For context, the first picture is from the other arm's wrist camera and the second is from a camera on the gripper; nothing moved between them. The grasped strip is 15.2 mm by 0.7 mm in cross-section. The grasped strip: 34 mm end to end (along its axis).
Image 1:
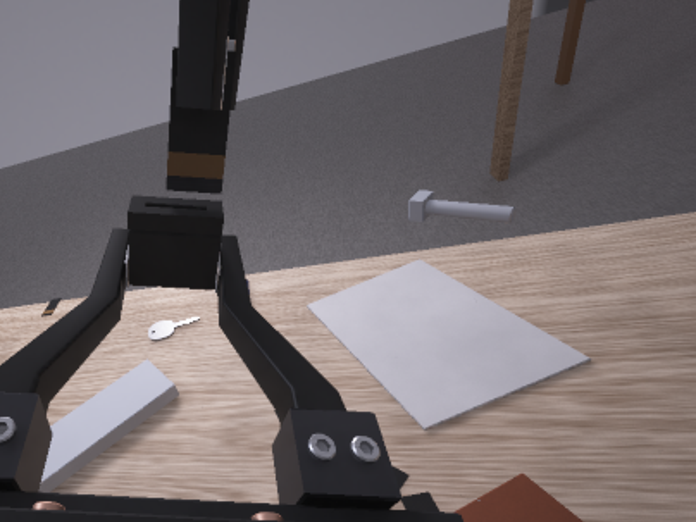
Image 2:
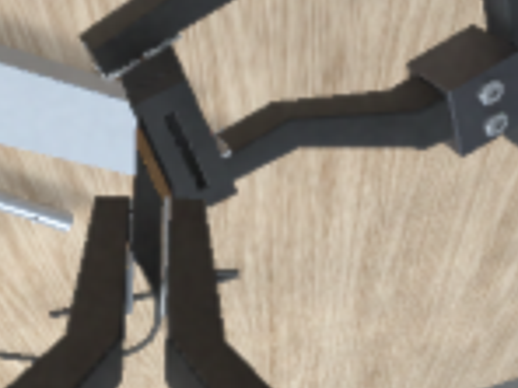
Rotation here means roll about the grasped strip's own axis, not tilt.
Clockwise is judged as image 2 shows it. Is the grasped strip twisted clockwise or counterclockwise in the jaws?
Counterclockwise
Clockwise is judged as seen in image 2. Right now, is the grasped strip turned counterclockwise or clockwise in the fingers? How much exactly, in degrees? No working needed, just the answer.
Counterclockwise, 23°
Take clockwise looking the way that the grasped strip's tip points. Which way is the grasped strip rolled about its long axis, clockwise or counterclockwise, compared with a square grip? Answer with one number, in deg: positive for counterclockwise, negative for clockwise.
23
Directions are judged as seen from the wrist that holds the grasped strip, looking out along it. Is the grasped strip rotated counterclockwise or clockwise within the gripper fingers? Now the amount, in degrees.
Counterclockwise, 23°
